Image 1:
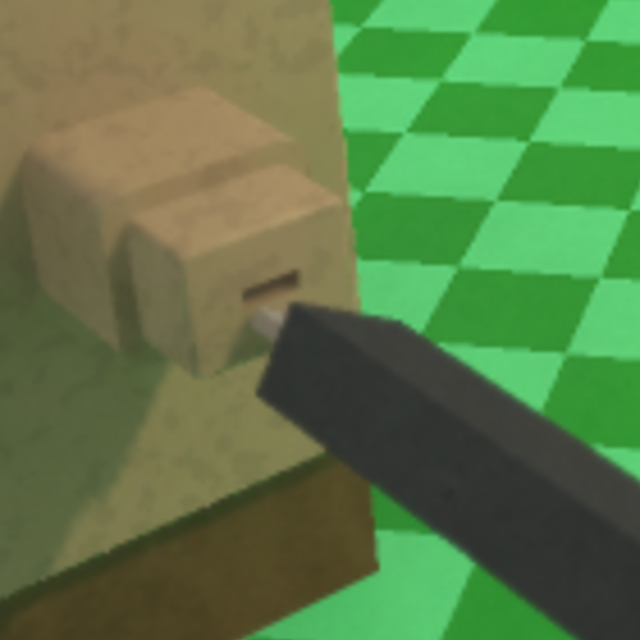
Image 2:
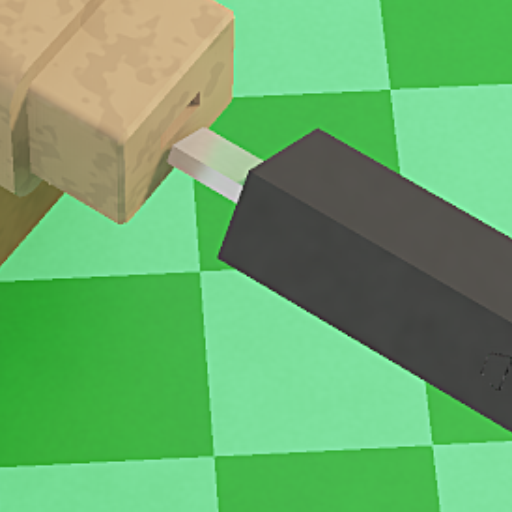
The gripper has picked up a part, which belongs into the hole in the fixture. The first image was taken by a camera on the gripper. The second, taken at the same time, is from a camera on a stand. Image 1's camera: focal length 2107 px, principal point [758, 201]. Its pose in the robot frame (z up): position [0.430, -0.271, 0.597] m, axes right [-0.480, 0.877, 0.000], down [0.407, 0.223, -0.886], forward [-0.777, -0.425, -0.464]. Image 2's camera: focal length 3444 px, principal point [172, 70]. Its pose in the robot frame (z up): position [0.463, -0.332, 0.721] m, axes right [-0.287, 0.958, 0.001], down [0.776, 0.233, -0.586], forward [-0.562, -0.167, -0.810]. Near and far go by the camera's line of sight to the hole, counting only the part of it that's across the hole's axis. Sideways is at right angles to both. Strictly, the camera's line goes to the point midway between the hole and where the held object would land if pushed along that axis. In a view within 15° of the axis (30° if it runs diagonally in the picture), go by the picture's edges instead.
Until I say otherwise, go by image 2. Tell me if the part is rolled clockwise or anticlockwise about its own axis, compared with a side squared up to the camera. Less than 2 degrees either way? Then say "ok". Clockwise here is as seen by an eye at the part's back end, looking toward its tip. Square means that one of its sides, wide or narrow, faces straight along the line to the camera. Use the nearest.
anticlockwise

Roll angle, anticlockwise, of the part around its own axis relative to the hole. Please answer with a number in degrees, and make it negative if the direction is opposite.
-30

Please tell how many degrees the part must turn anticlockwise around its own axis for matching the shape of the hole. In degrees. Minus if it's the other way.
+30

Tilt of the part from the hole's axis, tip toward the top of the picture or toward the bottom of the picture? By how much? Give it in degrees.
0 degrees

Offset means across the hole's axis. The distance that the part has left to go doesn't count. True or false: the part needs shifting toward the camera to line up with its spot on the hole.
True

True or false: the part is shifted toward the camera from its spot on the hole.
False
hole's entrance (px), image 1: [271, 289]
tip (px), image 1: [277, 320]
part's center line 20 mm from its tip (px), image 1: [424, 424]
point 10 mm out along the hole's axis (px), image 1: [342, 338]
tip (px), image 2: [185, 144]
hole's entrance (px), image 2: [180, 120]
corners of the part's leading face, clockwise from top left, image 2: [172, 145], [203, 126], [197, 143], [166, 162]
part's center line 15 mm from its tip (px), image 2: [355, 242]
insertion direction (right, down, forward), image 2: [-0.82, -0.47, 0.34]
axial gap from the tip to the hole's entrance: 0.5 mm
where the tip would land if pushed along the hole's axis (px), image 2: [179, 141]
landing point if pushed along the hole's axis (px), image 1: [274, 317]
